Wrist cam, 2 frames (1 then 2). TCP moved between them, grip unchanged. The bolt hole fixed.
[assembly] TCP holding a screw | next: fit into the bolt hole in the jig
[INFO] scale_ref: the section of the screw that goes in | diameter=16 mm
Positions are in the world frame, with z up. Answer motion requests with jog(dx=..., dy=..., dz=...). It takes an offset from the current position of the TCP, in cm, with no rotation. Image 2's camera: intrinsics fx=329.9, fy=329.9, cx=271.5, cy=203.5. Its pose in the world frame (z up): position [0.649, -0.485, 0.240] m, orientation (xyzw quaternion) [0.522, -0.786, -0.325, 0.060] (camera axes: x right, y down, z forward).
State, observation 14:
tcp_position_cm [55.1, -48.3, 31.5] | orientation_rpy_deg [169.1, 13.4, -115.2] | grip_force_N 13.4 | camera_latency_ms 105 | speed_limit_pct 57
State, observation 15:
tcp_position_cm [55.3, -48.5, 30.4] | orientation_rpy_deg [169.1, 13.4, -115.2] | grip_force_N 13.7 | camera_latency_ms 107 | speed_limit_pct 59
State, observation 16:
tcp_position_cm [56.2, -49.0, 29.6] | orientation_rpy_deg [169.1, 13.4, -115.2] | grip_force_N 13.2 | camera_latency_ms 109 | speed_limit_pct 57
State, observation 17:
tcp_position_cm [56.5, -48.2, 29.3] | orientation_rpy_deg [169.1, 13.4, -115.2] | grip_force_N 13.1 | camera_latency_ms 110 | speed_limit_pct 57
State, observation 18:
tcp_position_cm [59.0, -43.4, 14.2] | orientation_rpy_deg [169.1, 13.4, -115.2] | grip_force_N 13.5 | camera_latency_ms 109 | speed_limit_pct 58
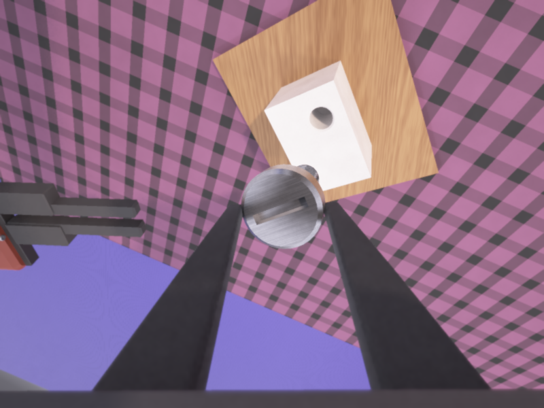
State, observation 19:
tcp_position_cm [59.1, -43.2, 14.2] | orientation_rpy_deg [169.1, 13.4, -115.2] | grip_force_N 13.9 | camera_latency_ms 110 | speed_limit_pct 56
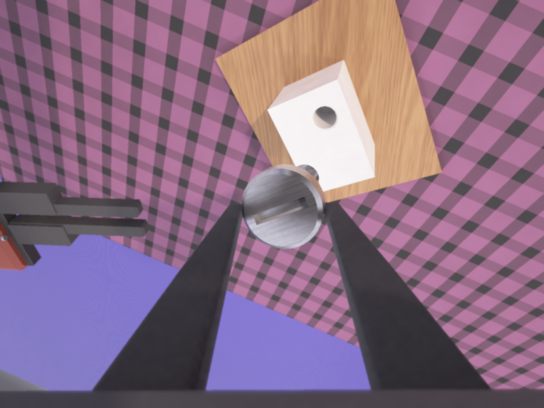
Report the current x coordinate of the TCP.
59.1
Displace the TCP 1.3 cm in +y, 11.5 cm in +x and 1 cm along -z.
jog(dx=11.5, dy=1.3, dz=-1.0)
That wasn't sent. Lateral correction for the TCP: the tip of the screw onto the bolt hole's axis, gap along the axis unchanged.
jog(dx=0.0, dy=0.0, dz=0.0)
